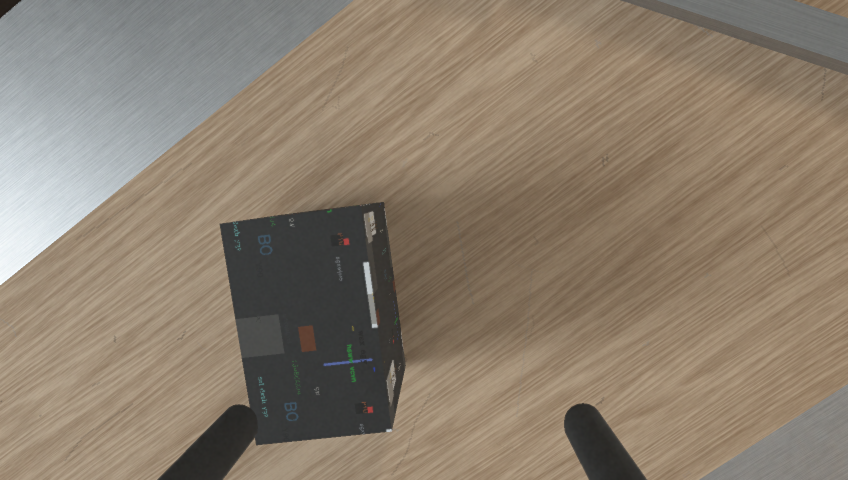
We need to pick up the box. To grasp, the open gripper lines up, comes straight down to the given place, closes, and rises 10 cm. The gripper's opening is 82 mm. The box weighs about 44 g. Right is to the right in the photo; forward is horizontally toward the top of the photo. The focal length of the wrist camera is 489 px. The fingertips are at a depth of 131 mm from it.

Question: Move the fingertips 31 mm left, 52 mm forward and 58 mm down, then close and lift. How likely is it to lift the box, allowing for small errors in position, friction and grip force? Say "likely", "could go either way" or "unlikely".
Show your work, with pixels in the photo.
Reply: Open fingertips: (229, 219) and (444, 216)
Their height above the table: 19 mm
Way in: clear.
The fingers overlap it by 39 mm from their tips.
Width at the pads: 43 mm
Once gripped, the pads press on it head-on.
Weight: about 44 g
Center of mass: (328, 306), 33 mm horizontally from the middle of where it's gripped
The pads can hold that.
Answer: likely
